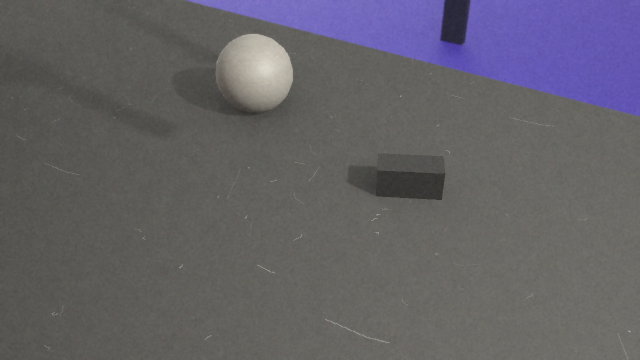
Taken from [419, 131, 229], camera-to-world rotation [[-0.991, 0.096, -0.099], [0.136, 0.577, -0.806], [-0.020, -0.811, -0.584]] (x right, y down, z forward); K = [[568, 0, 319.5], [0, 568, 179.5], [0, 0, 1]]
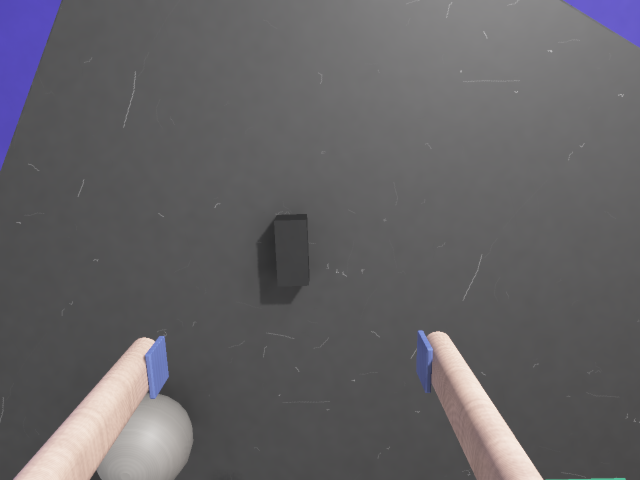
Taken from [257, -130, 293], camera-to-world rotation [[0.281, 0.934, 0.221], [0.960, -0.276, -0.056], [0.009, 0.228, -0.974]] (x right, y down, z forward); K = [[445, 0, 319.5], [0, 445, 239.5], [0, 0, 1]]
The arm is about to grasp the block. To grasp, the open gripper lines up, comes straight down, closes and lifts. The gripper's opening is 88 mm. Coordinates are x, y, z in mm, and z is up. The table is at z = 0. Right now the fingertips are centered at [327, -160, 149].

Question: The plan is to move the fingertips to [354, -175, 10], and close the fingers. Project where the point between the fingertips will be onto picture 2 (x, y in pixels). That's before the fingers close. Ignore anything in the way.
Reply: [292, 295]

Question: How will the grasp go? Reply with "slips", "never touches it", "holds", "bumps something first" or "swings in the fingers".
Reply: never touches it
